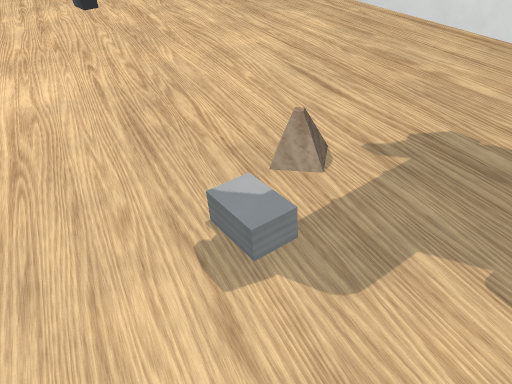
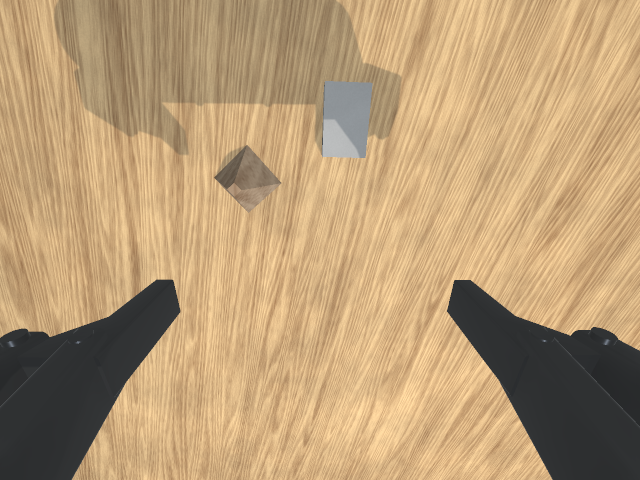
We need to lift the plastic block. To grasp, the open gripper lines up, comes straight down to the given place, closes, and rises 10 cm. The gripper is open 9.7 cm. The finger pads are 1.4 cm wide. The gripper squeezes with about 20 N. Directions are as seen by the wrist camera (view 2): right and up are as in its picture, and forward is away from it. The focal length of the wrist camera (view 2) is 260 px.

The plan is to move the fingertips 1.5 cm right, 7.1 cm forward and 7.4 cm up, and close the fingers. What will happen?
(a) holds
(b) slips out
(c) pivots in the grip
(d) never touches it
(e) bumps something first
a

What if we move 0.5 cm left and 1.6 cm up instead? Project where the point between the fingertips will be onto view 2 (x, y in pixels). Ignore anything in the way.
(300, 251)

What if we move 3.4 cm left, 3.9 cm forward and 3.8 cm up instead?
(249, 203)
